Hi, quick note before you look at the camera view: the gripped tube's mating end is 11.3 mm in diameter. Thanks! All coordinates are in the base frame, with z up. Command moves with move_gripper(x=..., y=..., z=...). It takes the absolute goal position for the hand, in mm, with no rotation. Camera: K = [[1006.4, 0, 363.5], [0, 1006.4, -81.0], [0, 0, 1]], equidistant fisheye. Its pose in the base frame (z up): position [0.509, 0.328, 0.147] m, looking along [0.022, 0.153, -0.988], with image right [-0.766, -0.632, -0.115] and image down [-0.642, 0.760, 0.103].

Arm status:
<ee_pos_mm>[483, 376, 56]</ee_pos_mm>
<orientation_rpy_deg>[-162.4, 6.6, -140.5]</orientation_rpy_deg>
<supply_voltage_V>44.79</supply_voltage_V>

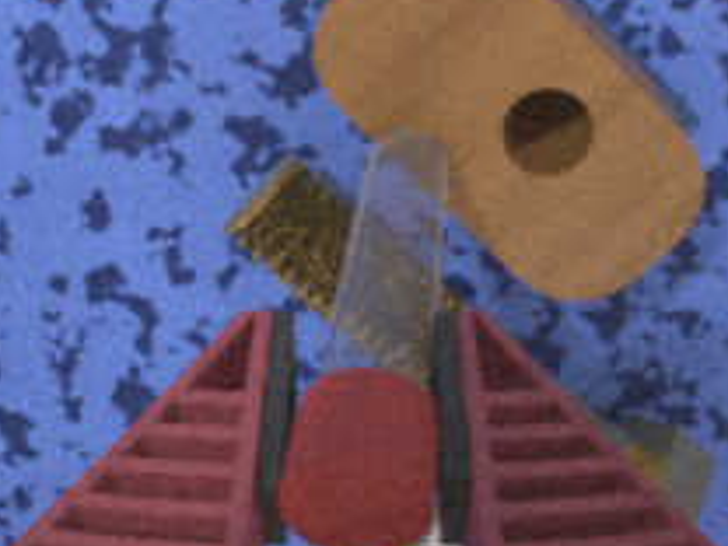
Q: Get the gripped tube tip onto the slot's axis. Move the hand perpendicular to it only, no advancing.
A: move_gripper(x=470, y=361, z=56)
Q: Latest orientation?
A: [-162.4, 6.6, -140.5]
